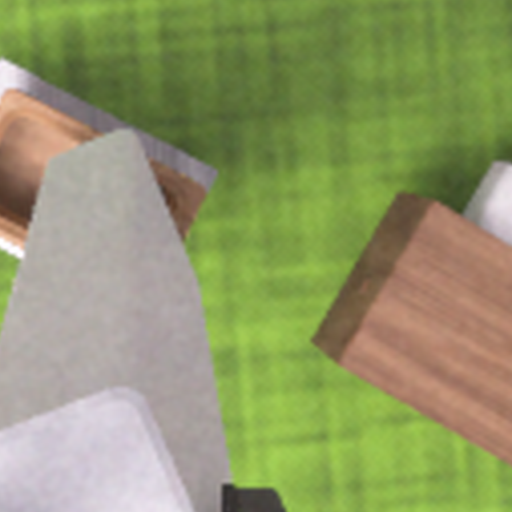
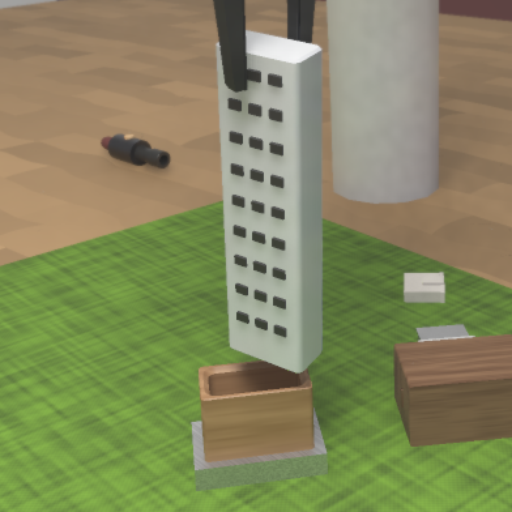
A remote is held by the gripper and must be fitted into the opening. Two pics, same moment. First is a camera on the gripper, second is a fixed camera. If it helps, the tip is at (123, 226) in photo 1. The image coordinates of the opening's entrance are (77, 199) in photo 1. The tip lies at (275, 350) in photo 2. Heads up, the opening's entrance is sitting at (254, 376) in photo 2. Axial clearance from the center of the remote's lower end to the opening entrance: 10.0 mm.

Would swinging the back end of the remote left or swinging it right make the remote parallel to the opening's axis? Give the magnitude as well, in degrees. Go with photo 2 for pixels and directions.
0.9 degrees left
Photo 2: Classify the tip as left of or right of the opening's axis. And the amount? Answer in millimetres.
8.4 mm right
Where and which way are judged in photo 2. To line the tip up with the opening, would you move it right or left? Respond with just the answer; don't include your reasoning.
Left
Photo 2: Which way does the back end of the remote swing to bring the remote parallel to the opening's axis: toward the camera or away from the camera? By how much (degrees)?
9.8 degrees away
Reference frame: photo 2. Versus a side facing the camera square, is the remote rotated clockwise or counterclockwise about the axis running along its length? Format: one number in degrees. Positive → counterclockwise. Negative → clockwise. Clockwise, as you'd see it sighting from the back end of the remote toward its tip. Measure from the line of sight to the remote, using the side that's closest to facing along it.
-34.2
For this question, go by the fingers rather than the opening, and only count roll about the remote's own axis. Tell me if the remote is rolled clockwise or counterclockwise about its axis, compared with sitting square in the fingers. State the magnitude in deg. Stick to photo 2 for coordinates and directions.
21.4 degrees counterclockwise
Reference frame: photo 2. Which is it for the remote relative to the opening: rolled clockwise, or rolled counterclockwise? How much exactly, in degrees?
40.2 degrees clockwise
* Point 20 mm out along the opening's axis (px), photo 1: (82, 209)
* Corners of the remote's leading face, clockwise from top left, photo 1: (49, 162), (129, 129), (196, 290), (117, 321)
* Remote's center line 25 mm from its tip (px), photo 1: (122, 267)
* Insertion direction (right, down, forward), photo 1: [-0.06, -0.04, 1.00]
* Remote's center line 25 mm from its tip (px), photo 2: (274, 293)
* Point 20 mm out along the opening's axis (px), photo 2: (251, 327)
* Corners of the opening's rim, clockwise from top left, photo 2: (207, 370), (296, 360), (302, 383), (209, 394)
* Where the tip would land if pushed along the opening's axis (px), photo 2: (276, 374)
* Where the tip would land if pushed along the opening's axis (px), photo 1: (119, 221)
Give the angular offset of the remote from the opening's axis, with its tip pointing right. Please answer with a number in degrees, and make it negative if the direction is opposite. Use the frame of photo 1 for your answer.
4.4
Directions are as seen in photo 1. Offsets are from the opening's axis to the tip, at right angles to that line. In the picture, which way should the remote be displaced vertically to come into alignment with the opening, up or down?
Up
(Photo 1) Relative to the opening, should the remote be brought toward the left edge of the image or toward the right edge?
It should be brought toward the left edge.
